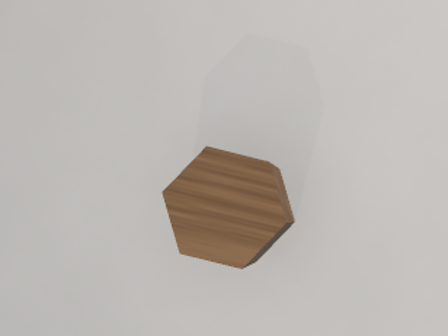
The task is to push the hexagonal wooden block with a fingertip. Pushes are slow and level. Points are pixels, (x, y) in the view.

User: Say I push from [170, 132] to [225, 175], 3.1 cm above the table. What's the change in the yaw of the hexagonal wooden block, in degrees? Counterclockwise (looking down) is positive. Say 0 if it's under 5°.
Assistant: -24
